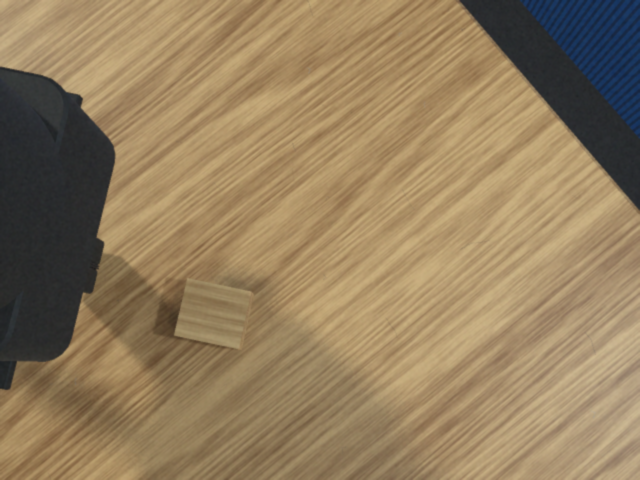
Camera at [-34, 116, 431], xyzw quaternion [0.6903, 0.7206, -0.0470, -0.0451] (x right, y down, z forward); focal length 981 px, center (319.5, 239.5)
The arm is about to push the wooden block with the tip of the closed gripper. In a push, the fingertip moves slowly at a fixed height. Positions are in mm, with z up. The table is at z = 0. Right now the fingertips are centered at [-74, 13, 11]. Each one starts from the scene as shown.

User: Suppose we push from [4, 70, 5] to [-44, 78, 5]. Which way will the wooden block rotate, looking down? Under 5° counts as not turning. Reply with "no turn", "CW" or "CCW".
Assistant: CCW

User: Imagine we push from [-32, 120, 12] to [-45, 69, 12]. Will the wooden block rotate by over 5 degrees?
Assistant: Yes.

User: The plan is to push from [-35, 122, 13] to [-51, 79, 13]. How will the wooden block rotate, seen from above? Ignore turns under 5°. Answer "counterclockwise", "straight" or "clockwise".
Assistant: straight

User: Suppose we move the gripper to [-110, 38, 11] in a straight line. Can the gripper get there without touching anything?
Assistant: Yes.

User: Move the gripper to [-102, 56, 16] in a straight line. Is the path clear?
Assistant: Yes.

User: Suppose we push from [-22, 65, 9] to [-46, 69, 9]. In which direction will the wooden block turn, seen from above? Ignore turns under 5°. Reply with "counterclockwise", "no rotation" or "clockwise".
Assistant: no rotation

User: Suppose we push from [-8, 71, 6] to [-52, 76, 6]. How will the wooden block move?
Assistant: It slides, and turns counterclockwise by about 25° (seen from above).

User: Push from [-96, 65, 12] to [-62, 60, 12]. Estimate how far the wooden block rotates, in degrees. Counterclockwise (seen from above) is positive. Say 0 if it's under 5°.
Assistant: 41

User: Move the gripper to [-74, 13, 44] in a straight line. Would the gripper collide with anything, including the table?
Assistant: No
